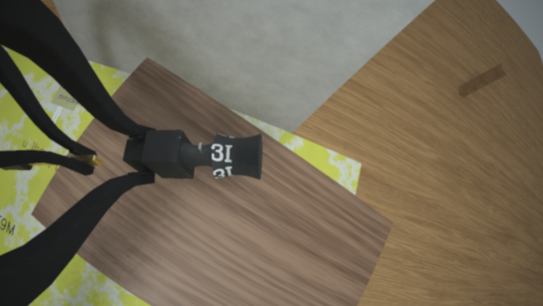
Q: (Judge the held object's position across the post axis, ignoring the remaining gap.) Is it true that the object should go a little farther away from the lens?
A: Yes
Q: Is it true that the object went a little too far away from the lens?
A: No
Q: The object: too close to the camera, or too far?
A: Too close
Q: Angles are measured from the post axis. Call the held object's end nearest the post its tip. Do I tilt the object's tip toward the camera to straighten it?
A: No.
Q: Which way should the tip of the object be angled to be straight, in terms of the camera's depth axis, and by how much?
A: Away from the camera, 3°
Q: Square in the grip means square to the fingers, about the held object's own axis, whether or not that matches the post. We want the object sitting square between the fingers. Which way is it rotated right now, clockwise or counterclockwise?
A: Right now it's rotated clockwise, by 20°.
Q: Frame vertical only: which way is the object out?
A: Toward the top
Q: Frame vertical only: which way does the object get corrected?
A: Toward the bottom
